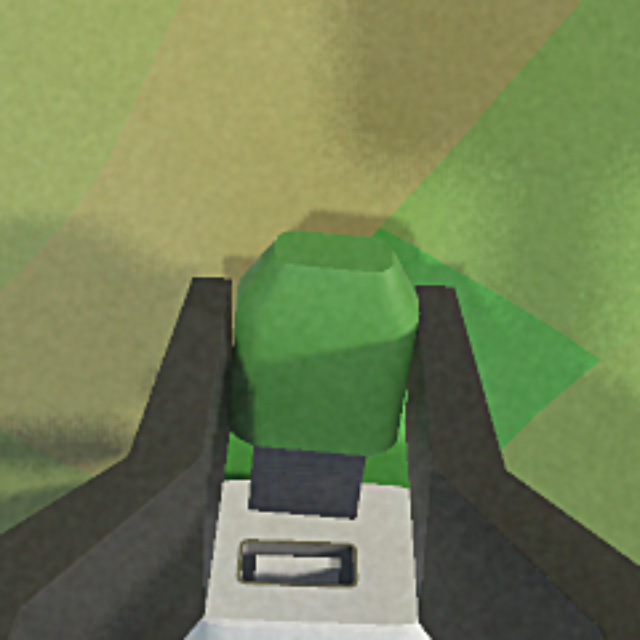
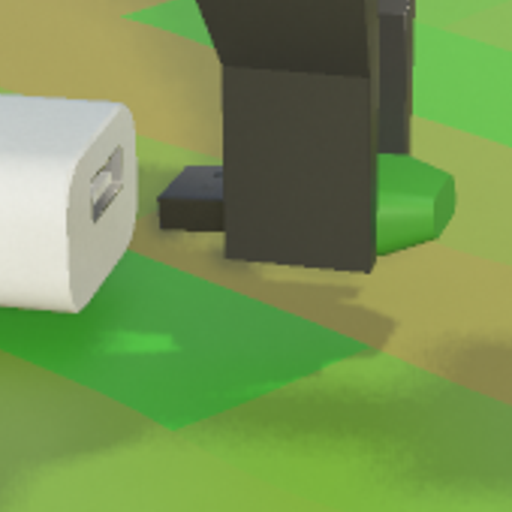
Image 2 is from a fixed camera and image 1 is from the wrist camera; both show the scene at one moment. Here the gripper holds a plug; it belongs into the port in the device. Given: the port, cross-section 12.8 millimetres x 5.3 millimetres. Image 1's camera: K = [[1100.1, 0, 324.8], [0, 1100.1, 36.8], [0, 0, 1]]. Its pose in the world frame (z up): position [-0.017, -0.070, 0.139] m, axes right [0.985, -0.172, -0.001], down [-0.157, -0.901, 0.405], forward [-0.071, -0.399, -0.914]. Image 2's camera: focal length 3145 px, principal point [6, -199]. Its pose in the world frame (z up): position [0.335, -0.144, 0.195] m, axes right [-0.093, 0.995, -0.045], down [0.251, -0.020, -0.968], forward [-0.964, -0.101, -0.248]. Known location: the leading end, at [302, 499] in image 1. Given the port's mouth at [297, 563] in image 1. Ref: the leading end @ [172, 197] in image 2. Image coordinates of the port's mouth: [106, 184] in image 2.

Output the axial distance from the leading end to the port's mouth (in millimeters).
8.7
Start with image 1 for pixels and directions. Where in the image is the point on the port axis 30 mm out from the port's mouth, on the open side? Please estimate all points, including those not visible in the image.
[309, 352]
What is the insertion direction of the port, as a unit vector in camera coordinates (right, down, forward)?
[-0.05, 0.91, 0.40]
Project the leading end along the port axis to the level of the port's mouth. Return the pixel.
[299, 555]
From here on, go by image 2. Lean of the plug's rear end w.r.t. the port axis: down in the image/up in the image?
up
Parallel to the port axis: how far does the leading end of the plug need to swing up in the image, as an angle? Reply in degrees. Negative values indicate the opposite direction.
2.4
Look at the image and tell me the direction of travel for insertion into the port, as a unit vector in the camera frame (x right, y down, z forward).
[-0.95, -0.04, 0.31]
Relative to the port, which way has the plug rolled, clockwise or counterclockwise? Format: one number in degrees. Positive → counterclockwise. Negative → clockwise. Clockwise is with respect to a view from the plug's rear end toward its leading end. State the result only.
-1.1
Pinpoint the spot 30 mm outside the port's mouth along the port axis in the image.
[339, 201]
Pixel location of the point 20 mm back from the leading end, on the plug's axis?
[326, 202]
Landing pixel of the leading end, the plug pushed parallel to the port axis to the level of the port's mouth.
[106, 192]
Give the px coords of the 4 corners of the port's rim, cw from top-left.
[120, 146], [121, 185], [93, 222], [91, 182]
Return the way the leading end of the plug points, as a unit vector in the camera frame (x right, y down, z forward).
[-0.93, 0.02, 0.37]
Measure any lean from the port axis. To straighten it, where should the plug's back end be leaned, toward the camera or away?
It should be leaned away from the camera.
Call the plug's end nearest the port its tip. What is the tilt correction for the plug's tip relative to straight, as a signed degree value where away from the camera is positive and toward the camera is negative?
-4.0°
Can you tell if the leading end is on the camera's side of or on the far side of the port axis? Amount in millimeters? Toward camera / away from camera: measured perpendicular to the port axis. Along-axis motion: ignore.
0.2 mm to the far side
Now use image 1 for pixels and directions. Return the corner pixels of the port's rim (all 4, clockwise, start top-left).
[243, 542], [353, 546], [354, 585], [239, 581]
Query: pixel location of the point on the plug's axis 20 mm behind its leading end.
[319, 365]
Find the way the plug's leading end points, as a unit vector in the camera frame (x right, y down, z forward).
[-0.10, 0.88, 0.46]
